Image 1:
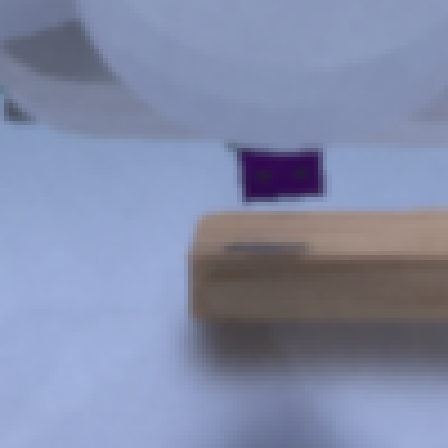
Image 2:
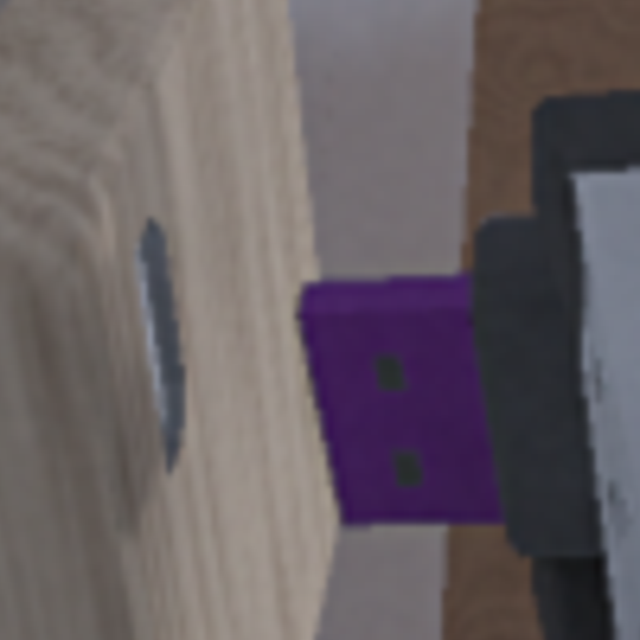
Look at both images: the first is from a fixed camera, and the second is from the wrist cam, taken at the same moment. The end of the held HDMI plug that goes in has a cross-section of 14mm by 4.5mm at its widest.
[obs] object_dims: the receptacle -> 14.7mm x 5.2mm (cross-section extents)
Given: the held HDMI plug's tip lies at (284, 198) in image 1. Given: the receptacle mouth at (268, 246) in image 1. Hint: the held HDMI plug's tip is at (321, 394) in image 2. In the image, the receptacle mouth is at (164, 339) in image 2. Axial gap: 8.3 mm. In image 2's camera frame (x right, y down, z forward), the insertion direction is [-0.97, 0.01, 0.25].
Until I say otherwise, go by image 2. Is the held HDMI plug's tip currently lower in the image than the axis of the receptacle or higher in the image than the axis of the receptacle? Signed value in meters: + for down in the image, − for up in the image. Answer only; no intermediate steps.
0.0024

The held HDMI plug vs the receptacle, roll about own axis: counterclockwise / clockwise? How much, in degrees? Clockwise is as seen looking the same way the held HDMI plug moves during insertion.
Counterclockwise, 1°

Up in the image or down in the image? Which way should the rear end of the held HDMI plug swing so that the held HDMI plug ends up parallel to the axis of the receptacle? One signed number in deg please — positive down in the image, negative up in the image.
5

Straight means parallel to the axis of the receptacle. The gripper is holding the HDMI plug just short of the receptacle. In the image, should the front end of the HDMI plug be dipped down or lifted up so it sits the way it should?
up

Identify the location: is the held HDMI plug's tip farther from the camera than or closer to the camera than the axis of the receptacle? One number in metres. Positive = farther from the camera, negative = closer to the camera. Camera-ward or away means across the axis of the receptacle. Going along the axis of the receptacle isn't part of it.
0.0016

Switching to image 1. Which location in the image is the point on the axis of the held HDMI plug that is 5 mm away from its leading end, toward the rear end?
(281, 169)

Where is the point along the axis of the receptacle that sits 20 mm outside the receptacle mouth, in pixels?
(265, 129)

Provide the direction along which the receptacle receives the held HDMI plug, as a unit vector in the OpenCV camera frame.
[0.03, 1.00, 0.07]

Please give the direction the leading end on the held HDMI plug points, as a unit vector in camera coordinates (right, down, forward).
[0.10, 1.00, 0.02]

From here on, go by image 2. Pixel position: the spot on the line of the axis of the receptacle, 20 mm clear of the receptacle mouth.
(546, 359)

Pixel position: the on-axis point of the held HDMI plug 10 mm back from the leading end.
(513, 387)

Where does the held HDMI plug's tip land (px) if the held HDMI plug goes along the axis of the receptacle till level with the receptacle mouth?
(169, 385)

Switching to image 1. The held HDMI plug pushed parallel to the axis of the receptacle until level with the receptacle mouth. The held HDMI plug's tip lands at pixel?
(285, 247)

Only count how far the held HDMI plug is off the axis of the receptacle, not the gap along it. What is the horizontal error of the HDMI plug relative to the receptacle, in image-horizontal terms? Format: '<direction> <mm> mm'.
right 2.8 mm

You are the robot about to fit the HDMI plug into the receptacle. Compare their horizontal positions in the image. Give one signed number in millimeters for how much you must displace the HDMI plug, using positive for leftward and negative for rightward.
+2.8 mm
